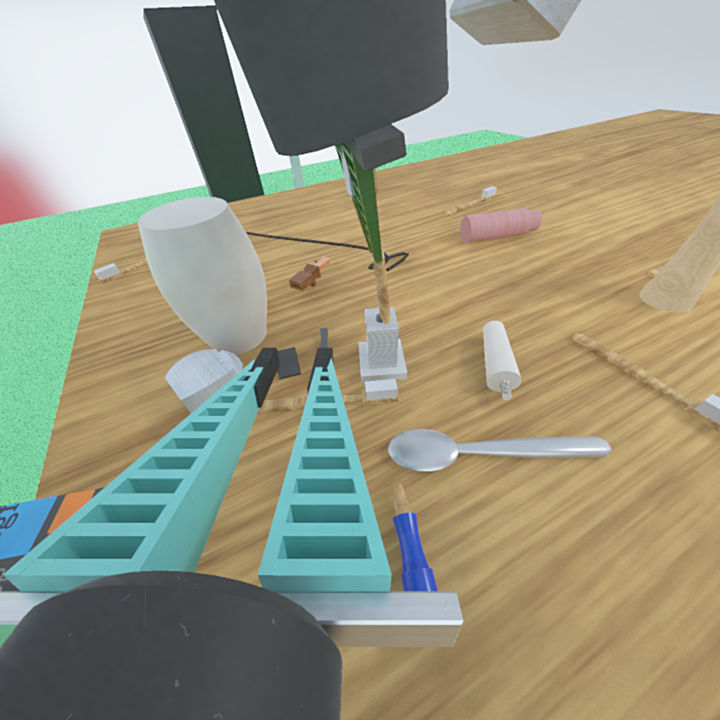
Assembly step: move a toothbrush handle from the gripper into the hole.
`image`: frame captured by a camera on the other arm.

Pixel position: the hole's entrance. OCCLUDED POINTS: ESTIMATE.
(380, 318)
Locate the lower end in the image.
(385, 321)
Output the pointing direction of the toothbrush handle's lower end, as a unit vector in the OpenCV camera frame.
[0.15, 0.71, 0.69]
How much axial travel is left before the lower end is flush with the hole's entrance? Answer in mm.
0.3 mm
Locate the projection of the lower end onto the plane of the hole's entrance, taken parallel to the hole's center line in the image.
(385, 321)
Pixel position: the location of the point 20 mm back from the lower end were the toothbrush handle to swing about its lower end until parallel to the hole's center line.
(385, 296)
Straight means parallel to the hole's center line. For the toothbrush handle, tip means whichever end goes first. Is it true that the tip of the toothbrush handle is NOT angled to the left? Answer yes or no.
yes
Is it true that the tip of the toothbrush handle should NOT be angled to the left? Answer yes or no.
no
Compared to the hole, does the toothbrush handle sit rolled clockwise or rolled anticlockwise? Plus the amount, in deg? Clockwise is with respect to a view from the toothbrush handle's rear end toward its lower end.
Unclear from this view: probably between 2° clockwise and 26° anticlockwise. A closer look or another angle would help.
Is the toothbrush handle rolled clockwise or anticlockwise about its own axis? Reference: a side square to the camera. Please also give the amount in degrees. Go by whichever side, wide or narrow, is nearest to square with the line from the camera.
Can't tell exactly from this view: somewhere between 2° anticlockwise and 31° anticlockwise. A closer look or another angle would help.
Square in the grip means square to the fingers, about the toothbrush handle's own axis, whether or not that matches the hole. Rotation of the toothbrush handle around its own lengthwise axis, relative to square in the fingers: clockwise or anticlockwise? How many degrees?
Hard to tell from this view: somewhere between 4° clockwise and 25° anticlockwise. I'd look again from closer, or from another side.
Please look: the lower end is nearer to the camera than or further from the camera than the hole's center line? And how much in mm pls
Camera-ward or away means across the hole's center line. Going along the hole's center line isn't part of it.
4.2 mm nearer
